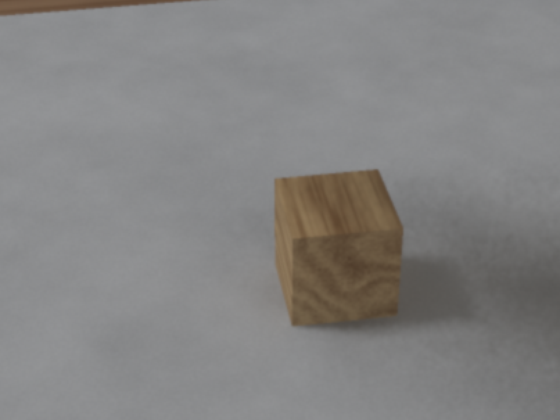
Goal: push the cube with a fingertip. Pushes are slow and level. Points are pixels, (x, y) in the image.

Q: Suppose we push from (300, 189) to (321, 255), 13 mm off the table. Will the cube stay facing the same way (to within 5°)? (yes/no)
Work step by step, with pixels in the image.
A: In the image, it goes mostly down.
The center of mass is at (335, 246).
The push's line passes left of the center of mass.
Pushing down, left of the center of mass, turns it counterclockwise.
Answer: no
